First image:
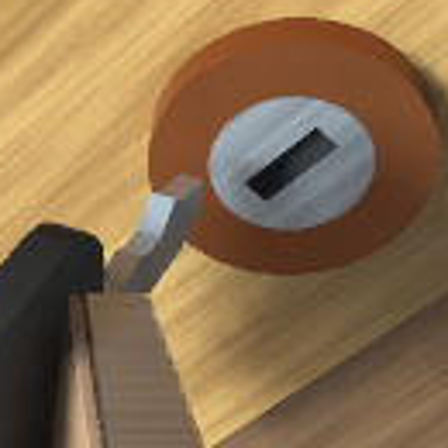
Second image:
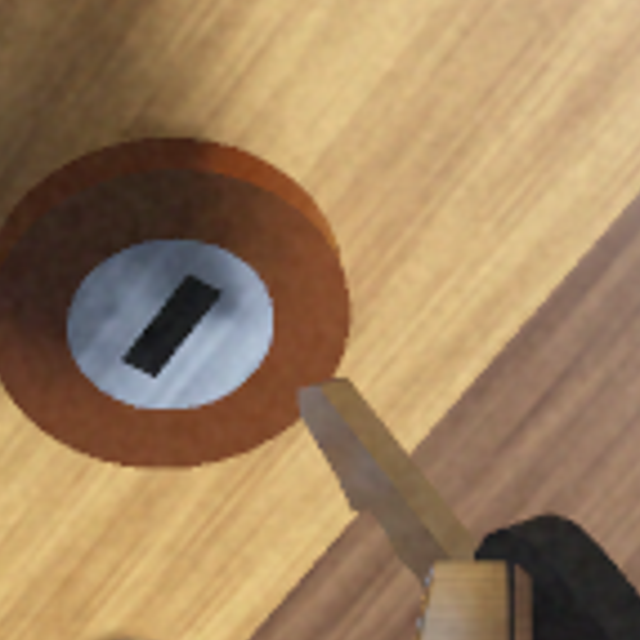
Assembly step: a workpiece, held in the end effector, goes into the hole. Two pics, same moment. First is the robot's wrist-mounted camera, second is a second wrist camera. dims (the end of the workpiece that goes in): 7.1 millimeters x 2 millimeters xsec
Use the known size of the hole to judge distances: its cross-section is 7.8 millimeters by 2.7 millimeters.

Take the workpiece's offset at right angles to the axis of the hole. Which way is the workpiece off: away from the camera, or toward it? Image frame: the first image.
toward
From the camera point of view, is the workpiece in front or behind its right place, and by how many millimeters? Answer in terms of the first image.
In front, 3 mm
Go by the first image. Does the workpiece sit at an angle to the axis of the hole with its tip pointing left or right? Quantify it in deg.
17.8° right
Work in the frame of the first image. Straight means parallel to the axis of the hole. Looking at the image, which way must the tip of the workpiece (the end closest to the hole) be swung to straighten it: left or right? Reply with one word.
left
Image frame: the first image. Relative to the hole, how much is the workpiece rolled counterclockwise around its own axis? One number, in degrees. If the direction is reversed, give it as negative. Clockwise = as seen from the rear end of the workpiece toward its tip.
+38.4
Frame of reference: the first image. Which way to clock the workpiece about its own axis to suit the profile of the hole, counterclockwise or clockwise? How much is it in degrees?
38.4° clockwise
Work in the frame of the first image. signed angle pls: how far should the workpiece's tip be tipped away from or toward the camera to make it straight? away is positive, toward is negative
-6.5°
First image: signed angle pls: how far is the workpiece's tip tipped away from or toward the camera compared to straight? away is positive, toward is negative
+6.5°
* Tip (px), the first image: [190, 188]
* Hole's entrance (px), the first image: [290, 164]
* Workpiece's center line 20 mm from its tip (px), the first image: [93, 319]
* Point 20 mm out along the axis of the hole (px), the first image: [292, 321]
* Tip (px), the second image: [312, 397]
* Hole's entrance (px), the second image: [171, 326]
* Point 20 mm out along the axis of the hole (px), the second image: [203, 523]
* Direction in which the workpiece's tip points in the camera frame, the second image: [-0.48, -0.66, 0.57]
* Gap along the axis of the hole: 7 mm
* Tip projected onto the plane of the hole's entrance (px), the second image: [298, 334]
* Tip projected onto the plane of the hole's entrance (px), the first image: [193, 139]
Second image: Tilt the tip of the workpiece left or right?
Right
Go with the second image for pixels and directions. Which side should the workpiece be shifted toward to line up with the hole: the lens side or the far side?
the lens side
